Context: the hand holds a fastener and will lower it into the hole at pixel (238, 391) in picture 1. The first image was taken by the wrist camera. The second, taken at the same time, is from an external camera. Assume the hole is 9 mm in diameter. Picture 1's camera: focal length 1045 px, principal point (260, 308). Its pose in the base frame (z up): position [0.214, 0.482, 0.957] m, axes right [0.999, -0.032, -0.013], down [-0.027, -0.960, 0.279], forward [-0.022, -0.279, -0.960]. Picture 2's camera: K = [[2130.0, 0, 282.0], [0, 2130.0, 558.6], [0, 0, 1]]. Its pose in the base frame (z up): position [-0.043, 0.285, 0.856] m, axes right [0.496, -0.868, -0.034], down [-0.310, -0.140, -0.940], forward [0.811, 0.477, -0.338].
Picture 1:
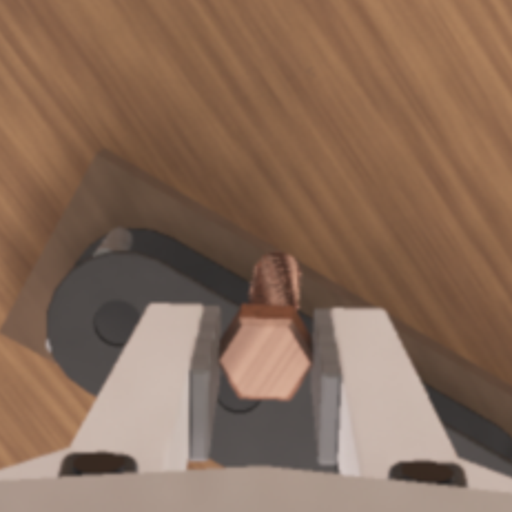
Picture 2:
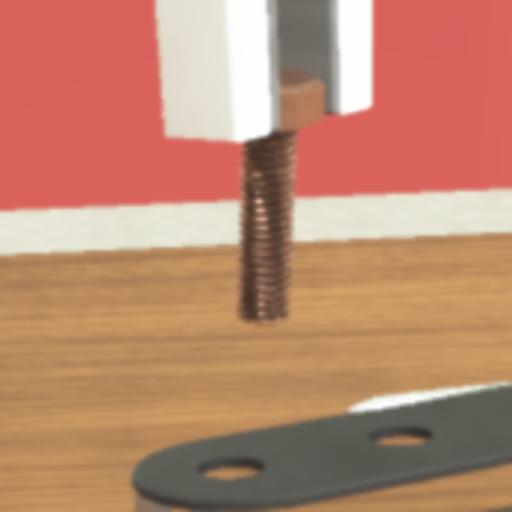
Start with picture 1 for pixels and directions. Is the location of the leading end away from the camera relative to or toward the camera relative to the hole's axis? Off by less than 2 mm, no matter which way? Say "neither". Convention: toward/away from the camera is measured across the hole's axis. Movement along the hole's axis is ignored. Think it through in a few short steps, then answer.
Picture 1: leading end at (277, 272), hole at (238, 391)
Picture 2: leading end at (262, 316), hole at (401, 435)
Let g be the gap along the axis, d the offset away from picture 1's camera, and s the offset to the right in picture 1
s ≈ 5.8 mm
In picture 1 it looks -20.6 mm out along the axis: 0.36 g + 0.93 d - 0.04 s = -20.6
In picture 2 it looks 17.3 mm out along the axis: 0.96 g - 0.15 d + 0.24 s = 17.3
Solving: g = 12.4 mm, d = -26.7 mm
=> toward

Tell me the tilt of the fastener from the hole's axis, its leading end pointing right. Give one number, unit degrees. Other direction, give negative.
3

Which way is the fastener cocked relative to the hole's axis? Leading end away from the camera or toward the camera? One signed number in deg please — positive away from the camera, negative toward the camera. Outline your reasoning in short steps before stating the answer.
Leading end at (277, 272)
30 mm back along its center line: (266, 348)
If it were straight, that would be at (278, 324)
The difference has a component of 24.7 px away from the camera
At about 6.67 px/mm, that's 24.7 / 6.67 = 3.7 mm
Its rear end leans asin(3.7 / 30) = 7° that way, so its leading end points toward the camera
=> -7
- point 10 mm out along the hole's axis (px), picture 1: (237, 411)
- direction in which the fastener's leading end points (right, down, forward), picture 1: [0.07, -0.39, 0.92]
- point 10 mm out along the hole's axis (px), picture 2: (400, 364)
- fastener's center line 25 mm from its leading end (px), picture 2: (269, 144)
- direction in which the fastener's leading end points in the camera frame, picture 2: [-0.04, 0.90, 0.44]
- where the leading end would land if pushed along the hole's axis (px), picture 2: (265, 400)
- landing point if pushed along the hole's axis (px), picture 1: (277, 255)

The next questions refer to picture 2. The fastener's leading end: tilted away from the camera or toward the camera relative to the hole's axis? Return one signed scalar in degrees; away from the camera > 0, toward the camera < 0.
6

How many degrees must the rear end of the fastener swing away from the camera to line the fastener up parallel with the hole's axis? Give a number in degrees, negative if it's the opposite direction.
6
